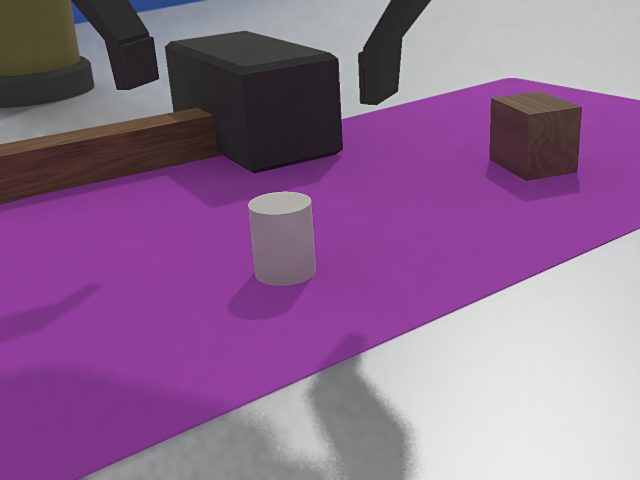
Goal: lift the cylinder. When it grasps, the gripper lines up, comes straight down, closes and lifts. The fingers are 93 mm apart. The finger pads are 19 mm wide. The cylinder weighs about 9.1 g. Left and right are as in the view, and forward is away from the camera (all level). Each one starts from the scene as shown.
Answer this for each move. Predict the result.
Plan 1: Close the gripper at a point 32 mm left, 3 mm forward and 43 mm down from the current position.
A finger hits the cylinder on the way in.
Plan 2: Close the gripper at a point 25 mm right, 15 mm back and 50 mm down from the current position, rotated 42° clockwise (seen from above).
A finger catches its edge, and pushes it aside.
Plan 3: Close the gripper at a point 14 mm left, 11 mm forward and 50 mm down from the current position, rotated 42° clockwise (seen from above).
A finger hits the cylinder on the way in.
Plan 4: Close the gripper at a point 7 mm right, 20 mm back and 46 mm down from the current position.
It's held firmly, and lifts cleanly.
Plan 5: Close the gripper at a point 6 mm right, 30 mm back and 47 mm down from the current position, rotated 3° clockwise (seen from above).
It's held firmly, and lifts cleanly.
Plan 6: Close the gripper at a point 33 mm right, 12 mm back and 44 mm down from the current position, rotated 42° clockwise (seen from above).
The fingers miss it, and close on air.
